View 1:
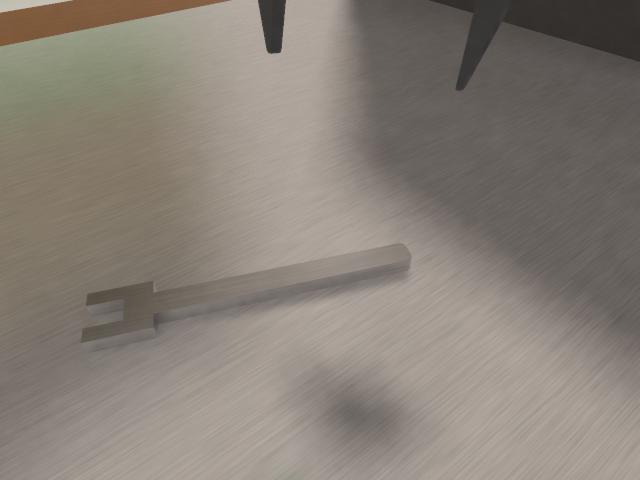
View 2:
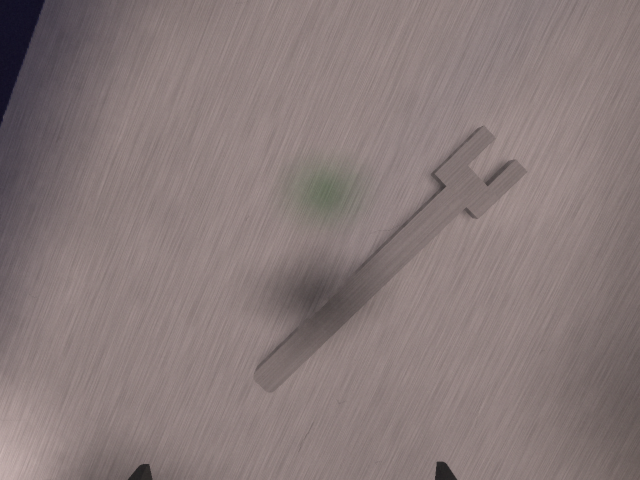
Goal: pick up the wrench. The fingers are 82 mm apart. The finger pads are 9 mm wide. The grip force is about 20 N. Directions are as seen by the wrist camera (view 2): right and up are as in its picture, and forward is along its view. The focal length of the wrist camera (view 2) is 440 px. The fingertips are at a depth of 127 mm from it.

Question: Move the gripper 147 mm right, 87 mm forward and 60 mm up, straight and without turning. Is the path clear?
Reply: Yes.

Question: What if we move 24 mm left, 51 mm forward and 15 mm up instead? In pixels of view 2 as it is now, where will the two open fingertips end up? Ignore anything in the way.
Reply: (140, 370) and (343, 368)

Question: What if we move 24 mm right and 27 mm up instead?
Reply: (232, 381) and (517, 378)

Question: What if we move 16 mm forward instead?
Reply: (170, 446) and (422, 444)

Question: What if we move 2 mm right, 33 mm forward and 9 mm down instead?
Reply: (192, 448) and (417, 446)

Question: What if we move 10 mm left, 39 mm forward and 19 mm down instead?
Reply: (163, 468) and (381, 466)
